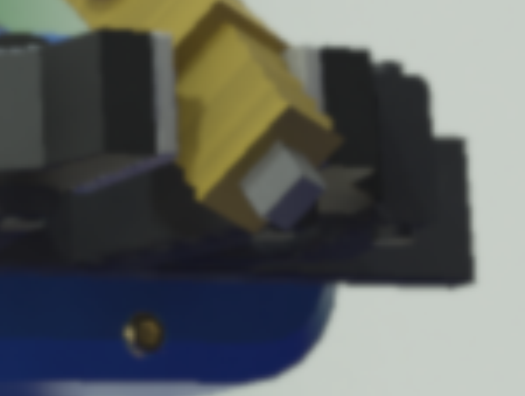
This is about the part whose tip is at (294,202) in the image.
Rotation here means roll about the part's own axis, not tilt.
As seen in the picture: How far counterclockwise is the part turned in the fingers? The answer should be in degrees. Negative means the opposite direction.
-25

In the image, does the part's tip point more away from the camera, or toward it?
toward

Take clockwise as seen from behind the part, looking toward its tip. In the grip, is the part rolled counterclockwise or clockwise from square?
counterclockwise
